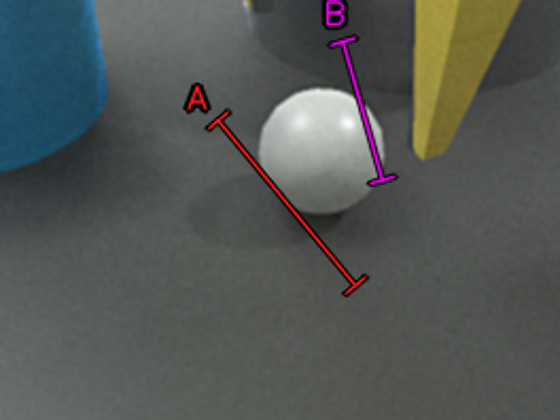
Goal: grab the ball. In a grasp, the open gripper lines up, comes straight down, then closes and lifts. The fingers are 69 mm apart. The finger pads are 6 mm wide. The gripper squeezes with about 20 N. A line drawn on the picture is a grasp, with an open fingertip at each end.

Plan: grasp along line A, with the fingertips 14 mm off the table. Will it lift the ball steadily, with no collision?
No
